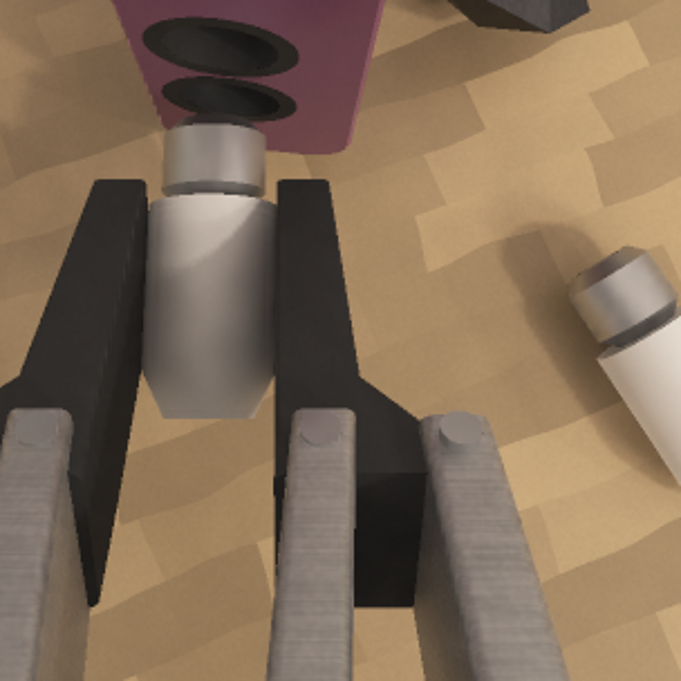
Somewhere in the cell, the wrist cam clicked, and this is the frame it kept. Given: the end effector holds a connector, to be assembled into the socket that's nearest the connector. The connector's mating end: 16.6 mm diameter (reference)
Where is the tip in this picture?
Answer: (215, 123)
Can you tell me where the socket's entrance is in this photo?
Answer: (229, 100)
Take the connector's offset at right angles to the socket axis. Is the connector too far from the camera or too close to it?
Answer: Too close to the camera, by 2.8 mm.
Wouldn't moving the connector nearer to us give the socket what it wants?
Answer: No
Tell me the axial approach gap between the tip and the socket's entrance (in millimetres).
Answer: 5.2
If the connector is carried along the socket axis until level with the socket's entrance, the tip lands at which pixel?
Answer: (219, 93)
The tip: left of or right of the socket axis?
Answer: left
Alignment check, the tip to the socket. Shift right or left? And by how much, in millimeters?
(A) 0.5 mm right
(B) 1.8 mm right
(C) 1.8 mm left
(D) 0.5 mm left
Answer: B
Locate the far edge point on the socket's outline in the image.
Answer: (227, 114)
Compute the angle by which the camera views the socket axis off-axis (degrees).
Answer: 72
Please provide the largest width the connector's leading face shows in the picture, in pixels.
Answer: 71
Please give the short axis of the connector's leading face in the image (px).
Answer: 20
